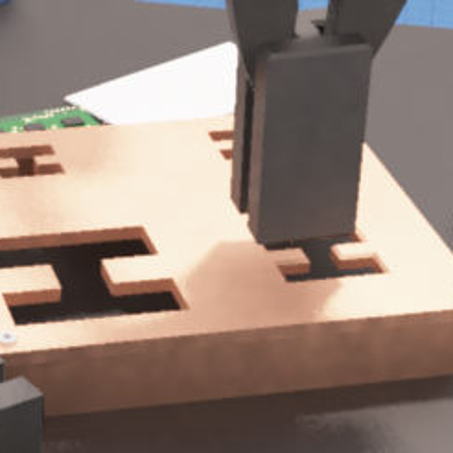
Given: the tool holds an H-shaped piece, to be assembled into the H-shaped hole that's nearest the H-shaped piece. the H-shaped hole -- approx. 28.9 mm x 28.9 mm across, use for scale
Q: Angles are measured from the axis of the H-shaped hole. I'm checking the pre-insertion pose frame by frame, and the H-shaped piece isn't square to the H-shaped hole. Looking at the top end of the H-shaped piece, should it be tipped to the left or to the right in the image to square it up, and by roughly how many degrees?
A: To the right, about 3°

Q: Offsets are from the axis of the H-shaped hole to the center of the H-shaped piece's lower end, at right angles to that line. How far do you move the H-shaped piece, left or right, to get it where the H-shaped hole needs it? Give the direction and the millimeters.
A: 9.5 mm right

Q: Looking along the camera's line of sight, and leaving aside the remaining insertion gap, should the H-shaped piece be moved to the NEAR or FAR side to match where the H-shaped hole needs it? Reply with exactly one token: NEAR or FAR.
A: FAR

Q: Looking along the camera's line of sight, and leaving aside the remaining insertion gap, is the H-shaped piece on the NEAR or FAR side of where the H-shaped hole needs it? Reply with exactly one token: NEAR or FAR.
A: NEAR
